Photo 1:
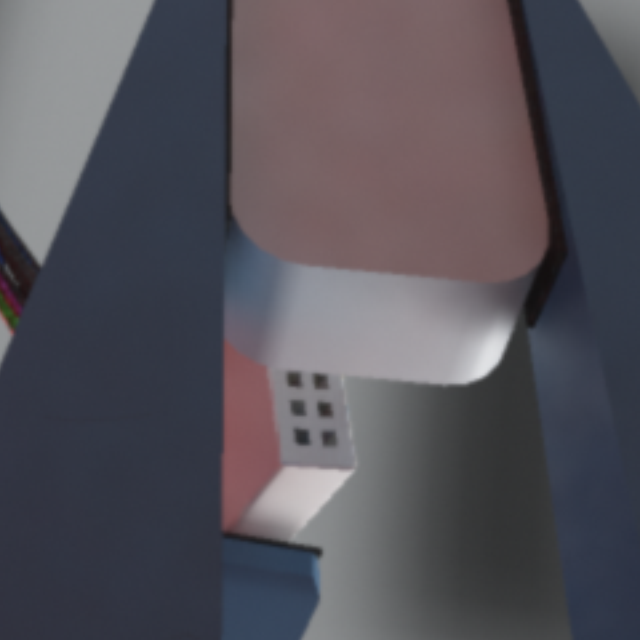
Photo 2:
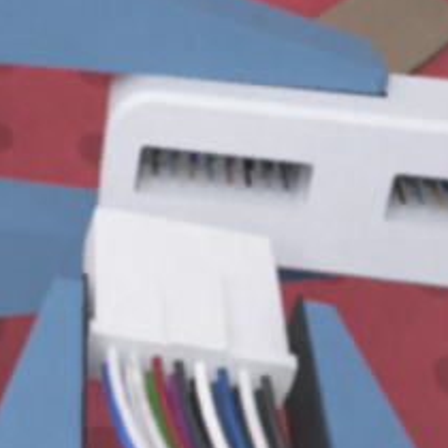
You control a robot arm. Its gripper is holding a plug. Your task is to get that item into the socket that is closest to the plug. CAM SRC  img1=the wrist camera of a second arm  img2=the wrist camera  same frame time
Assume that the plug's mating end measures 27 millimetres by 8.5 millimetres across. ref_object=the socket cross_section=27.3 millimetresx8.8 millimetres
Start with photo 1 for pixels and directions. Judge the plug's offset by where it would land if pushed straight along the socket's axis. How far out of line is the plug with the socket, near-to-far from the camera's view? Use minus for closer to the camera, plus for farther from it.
-7.8 mm
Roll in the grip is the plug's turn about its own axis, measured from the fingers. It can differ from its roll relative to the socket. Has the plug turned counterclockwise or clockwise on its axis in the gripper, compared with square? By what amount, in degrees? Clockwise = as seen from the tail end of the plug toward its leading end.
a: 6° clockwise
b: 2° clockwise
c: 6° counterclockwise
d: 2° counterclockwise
a
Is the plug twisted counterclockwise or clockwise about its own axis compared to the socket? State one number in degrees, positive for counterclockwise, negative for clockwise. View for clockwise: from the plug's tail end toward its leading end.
-7
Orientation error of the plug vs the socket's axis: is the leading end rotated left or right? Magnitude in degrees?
12° right
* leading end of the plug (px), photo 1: [301, 339]
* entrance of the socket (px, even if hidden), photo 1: [361, 216]
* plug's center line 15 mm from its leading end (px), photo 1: [257, 400]
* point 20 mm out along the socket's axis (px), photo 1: [332, 320]
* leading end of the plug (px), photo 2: [177, 241]
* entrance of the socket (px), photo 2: [222, 178]
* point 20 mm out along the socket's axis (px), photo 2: [230, 243]
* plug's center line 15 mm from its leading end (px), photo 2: [182, 313]
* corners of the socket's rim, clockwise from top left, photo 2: [140, 144], [315, 163], [304, 212], [133, 192]
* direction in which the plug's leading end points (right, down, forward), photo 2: [0.08, -0.63, 0.77]
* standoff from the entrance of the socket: 13.4 mm
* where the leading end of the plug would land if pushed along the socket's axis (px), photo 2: [175, 199]
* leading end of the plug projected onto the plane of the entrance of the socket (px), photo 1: [320, 269]
